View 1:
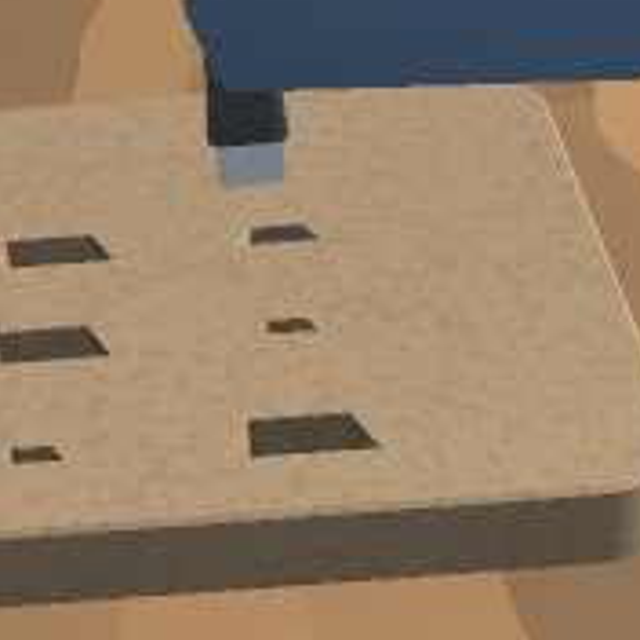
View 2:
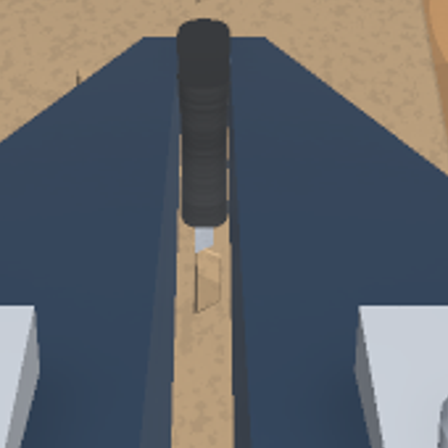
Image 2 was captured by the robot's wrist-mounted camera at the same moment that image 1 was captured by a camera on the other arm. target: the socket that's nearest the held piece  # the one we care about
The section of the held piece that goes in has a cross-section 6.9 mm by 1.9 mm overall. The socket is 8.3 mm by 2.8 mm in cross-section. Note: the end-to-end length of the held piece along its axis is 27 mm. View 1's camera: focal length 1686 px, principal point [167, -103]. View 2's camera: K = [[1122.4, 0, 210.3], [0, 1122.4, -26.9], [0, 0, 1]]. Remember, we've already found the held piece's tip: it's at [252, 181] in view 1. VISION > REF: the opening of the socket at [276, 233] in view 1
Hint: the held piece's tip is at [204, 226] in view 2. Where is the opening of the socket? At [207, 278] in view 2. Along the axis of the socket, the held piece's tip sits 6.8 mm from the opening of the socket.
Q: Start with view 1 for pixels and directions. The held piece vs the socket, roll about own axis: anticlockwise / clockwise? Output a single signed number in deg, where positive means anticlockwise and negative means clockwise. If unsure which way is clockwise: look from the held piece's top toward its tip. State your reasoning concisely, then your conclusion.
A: Across its tip, its midline runs from [219, 184] to [284, 178]
Matched to the socket, that would run from [219, 183] to [284, 178]
So it's rolled about 1° anticlockwise
Final answer: 1

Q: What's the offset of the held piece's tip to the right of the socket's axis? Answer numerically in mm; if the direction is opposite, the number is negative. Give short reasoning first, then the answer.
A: Tip at [252, 181], socket at [276, 233]
Gap along the axis ≈ 6.8 mm
Pushed straight in, it lands at [256, 235]
Its miss has a component of 20.3 px to the left
Scale that way ≈ 9.52 px/mm
Offset = 20.3 / 9.52 = 2.1 mm
Final answer: -2.1

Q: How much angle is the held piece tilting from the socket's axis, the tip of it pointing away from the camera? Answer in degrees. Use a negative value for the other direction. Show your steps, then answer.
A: If it were straight, the held piece would be seen about 55° from end-on
It's seen about 57° from end-on
Its top leans 57 - 55 = 2° further from the camera, so its tip points nearer to the camera
Final answer: -2
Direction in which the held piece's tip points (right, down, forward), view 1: [0.10, 0.92, 0.39]
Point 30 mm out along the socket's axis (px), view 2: [194, 101]
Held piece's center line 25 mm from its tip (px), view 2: [203, 68]
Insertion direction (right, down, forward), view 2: [0.04, 0.72, 0.69]
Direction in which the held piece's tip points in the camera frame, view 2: [0.00, 0.73, 0.68]
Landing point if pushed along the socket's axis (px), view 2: [207, 261]
